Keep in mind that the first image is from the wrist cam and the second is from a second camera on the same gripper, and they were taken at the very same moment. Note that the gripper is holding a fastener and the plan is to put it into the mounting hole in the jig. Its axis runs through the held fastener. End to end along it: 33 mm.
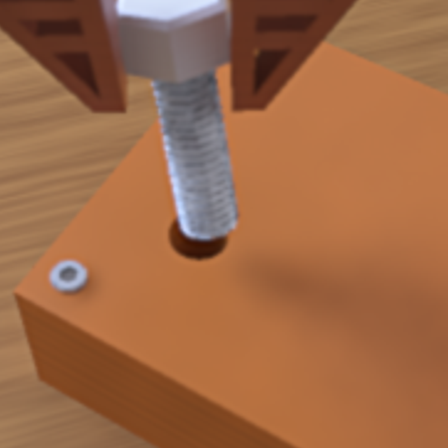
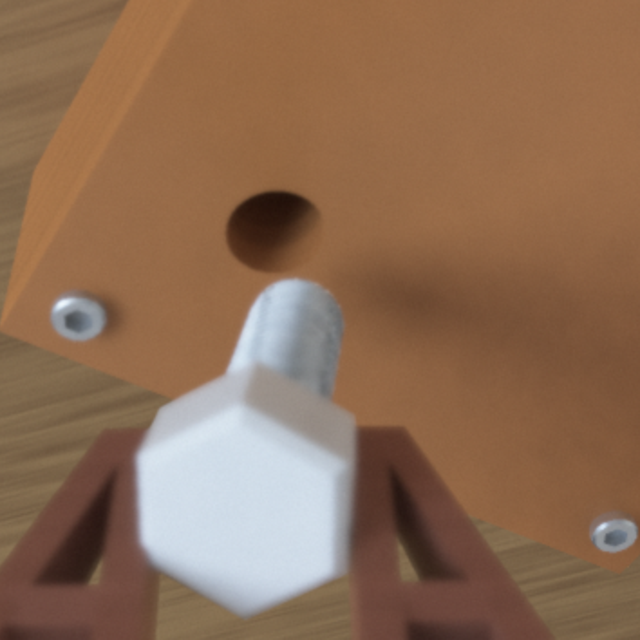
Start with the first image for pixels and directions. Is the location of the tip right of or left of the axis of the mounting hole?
Right
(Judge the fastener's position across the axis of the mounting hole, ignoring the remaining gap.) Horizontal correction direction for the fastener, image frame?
left
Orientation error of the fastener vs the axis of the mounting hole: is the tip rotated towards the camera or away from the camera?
Towards
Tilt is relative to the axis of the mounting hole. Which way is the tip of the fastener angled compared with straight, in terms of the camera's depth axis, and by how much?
Toward the camera, 17°
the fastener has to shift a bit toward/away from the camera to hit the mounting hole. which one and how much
away, 3.5 mm
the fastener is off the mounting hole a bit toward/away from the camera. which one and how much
toward, 3.5 mm
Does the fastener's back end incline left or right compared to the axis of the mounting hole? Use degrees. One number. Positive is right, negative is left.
-9
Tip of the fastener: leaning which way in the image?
Right
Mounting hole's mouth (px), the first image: (198,234)
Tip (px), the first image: (209,222)
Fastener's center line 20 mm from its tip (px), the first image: (187,93)
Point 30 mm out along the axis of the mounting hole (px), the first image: (201,91)
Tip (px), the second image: (297,321)
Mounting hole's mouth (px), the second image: (275,232)
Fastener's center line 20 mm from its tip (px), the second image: (267,426)
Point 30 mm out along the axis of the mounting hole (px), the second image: (295,483)
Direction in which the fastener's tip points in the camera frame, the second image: [0.10, -0.27, 0.96]
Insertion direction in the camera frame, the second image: [-0.06, -0.55, 0.83]
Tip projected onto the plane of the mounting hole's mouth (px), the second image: (291,264)
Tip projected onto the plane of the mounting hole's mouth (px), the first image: (208,255)
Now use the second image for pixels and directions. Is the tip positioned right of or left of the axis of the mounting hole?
Right
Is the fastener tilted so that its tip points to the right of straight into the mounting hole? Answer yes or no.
yes
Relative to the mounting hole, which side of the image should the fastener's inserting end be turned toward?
Left
